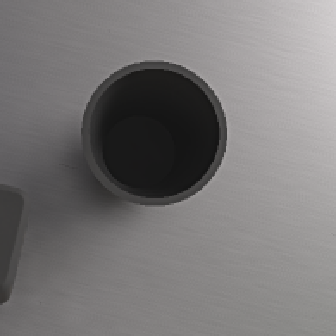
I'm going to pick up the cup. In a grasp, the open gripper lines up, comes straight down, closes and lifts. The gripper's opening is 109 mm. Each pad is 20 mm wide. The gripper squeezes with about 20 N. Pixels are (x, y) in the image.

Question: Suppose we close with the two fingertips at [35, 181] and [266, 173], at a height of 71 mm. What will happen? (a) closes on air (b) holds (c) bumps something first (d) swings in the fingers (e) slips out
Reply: b
